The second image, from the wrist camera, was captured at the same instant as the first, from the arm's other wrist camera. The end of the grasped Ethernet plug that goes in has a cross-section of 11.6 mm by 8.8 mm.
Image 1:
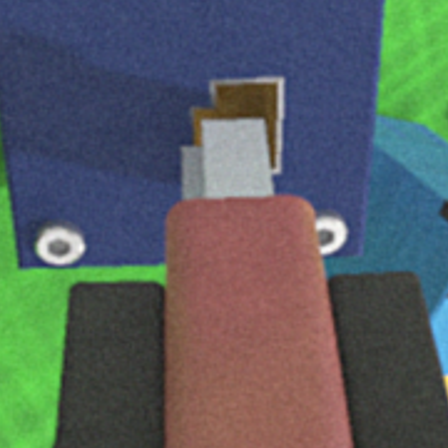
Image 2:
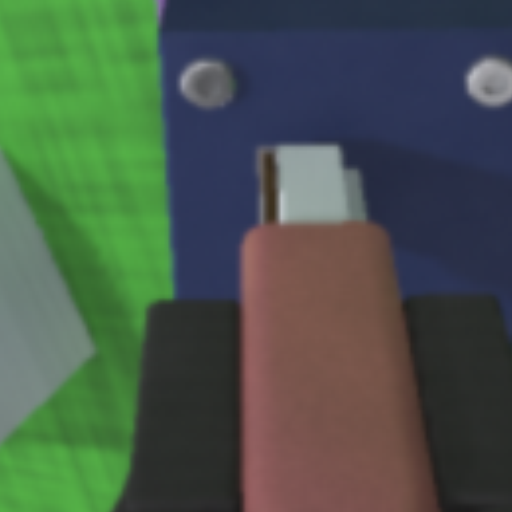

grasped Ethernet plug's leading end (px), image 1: (232, 163)
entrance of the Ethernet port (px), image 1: (246, 127)
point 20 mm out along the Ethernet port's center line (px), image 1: (263, 246)
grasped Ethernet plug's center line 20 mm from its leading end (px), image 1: (242, 281)
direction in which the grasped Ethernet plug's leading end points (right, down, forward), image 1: [0.01, -0.47, 0.88]
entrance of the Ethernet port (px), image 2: (293, 195)
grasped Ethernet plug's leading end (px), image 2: (308, 188)
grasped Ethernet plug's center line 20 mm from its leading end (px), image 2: (319, 307)
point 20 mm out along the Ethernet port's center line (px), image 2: (295, 305)
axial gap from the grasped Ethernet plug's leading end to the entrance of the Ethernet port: 2.7 mm
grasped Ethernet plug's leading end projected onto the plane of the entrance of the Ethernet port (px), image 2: (307, 175)
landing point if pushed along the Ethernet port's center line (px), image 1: (231, 148)

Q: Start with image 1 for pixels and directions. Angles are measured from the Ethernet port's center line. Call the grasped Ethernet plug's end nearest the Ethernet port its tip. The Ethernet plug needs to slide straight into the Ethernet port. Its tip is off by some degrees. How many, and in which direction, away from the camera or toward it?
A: 3 degrees, away from the camera.

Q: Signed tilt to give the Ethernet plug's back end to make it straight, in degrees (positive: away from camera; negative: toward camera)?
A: +3°

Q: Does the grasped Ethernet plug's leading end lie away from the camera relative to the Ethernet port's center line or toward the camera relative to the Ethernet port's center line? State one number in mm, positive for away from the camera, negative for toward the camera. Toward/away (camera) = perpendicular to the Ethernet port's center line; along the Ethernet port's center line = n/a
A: 2.6

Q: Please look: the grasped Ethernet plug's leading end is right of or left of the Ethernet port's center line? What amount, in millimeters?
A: 2.0 mm left

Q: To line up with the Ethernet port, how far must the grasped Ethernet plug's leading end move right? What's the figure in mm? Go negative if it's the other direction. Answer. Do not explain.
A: 2.0

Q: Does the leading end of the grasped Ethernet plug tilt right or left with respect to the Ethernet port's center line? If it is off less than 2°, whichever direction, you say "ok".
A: ok
